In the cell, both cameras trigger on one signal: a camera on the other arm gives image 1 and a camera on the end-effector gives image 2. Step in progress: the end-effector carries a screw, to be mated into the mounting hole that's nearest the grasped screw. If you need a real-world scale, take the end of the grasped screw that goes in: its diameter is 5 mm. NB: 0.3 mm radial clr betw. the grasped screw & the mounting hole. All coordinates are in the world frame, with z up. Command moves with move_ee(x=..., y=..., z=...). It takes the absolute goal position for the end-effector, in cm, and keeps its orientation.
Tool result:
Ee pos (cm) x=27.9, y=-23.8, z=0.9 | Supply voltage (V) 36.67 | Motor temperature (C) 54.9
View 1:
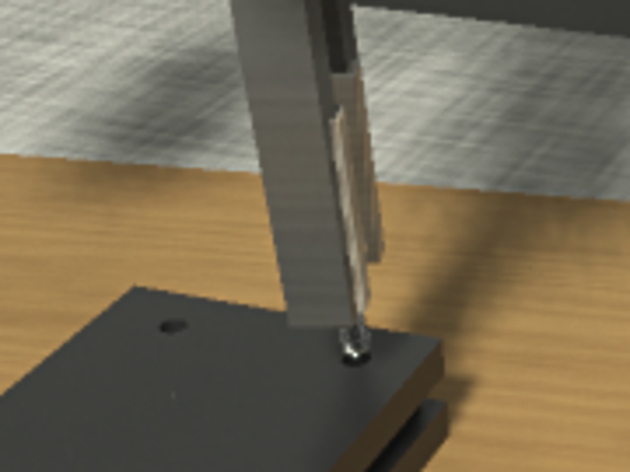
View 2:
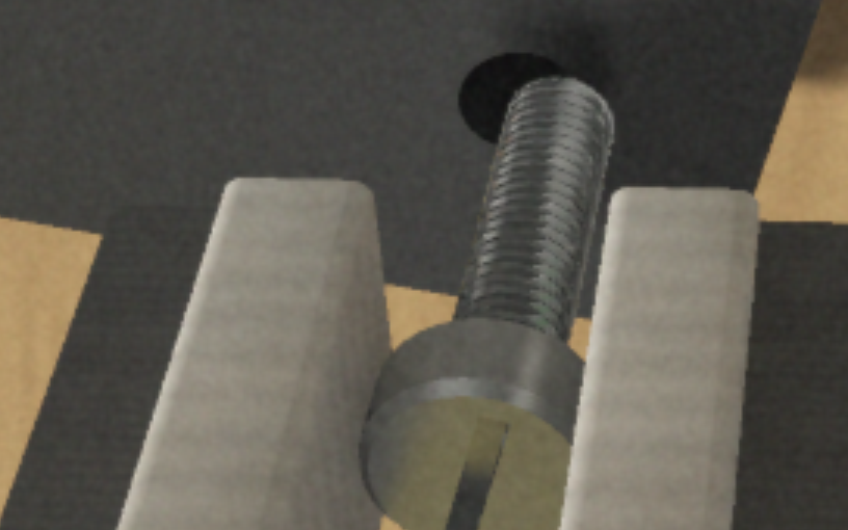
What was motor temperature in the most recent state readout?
54.9 C
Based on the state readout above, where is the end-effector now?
x=27.9, y=-23.8, z=0.9
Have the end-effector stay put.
move_ee(x=27.9, y=-23.8, z=0.9)
